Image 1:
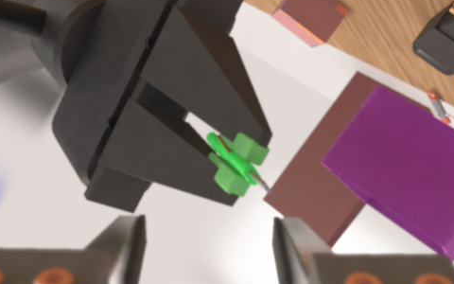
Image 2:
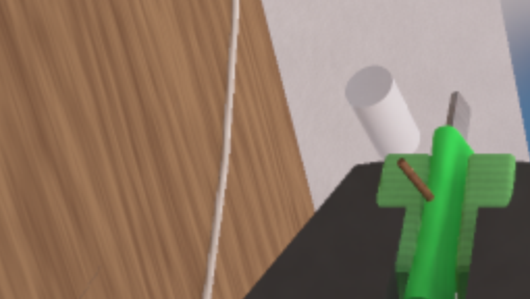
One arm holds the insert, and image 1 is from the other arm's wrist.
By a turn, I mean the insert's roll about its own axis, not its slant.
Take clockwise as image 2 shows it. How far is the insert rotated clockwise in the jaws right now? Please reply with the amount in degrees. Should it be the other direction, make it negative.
-26.4
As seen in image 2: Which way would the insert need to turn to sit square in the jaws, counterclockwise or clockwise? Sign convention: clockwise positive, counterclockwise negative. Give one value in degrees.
+26.4
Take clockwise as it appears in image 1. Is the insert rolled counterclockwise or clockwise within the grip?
Clockwise
